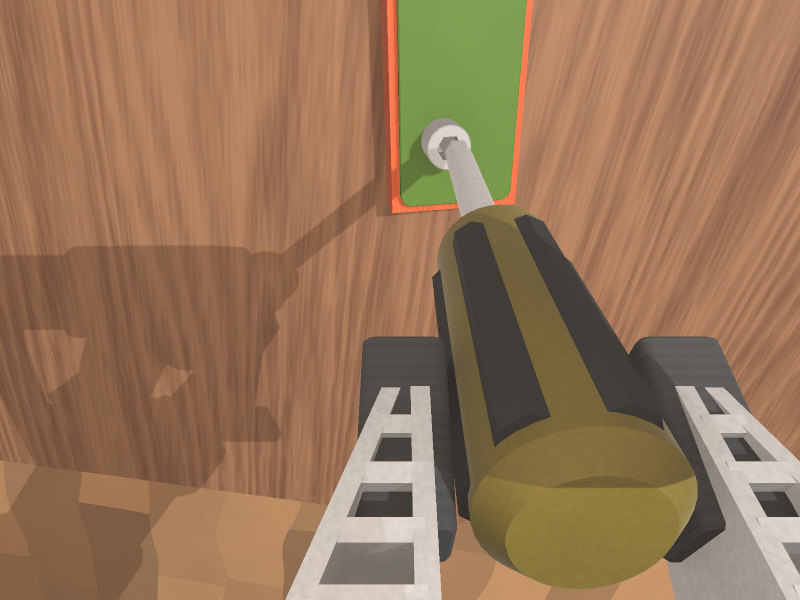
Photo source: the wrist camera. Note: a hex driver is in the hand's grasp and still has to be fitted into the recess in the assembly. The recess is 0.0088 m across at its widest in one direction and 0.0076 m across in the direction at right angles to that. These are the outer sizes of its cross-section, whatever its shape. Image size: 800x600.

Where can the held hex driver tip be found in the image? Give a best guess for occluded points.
(457,151)

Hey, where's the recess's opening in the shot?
(449,148)

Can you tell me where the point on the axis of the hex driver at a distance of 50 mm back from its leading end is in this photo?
(476,207)

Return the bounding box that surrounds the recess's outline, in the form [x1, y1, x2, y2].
[437, 136, 461, 159]

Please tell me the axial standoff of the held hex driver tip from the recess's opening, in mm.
9.8 mm

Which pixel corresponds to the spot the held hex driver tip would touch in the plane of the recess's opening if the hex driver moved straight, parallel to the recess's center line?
(449,143)

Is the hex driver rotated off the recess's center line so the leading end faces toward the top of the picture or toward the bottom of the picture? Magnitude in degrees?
down, 0.5°

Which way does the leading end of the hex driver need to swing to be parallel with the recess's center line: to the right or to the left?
left

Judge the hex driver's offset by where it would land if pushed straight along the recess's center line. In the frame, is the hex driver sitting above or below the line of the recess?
Above

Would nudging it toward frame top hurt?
Yes

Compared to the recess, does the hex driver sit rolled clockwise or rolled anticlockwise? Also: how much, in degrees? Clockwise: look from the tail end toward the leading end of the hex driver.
clockwise, 1.1°

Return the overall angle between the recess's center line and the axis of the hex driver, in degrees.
9.2°
